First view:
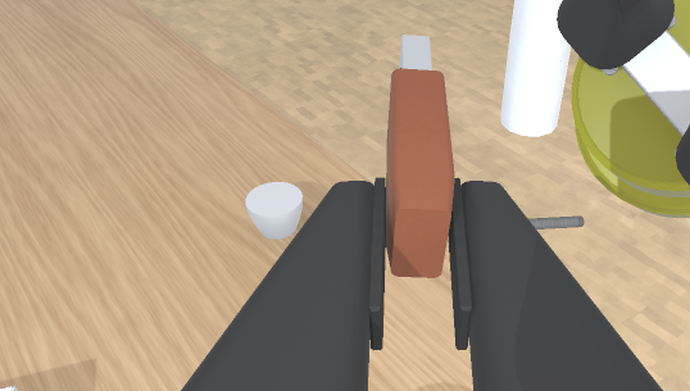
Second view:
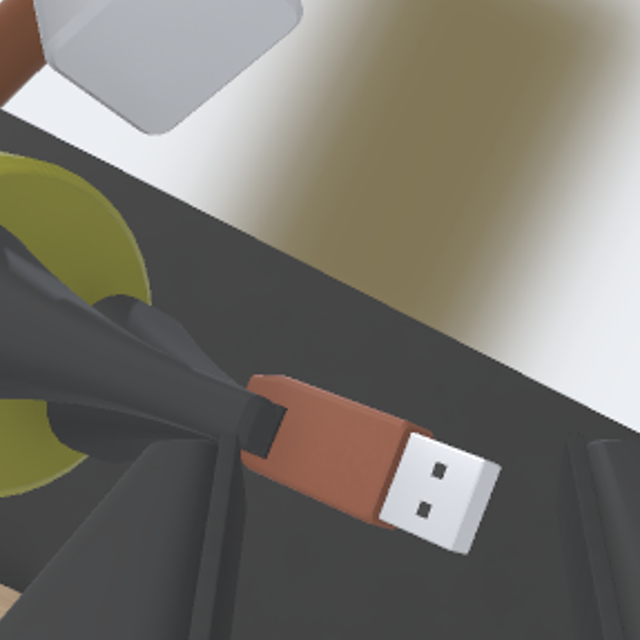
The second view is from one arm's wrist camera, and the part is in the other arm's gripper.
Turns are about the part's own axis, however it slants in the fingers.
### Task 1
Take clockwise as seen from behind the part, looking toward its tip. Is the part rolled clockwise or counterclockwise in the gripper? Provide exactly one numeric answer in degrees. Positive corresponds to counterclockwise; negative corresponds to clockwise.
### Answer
-4
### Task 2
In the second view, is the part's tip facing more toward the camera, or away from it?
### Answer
toward
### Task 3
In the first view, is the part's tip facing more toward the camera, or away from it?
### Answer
away
